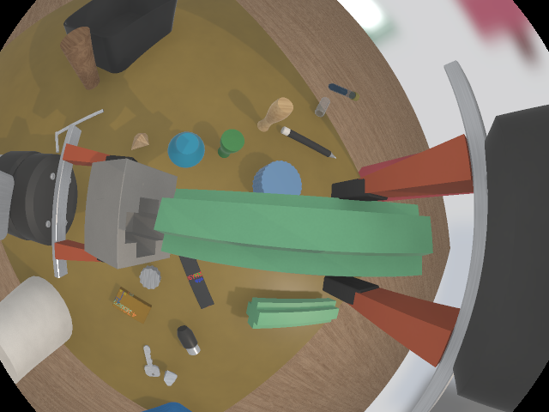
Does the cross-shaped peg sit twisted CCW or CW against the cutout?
It sits twisted 16° CW.
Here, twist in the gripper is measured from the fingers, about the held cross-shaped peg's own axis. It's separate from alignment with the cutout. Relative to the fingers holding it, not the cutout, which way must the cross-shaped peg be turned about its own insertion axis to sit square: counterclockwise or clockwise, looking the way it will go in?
Counterclockwise
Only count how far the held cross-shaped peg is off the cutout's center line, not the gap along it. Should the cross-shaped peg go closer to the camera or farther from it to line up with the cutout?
Closer
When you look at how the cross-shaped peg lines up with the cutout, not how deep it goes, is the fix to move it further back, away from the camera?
No
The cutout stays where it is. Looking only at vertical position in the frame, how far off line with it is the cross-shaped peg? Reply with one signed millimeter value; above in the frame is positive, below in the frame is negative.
+6 mm
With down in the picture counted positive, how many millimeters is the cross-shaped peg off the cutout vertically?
-6 mm
